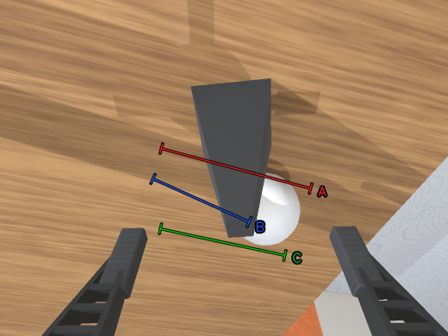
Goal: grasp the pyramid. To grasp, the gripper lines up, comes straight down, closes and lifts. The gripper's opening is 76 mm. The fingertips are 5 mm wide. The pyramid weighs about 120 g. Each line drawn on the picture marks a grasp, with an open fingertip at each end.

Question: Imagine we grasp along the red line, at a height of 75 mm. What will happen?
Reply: It slips out as the fingers close.
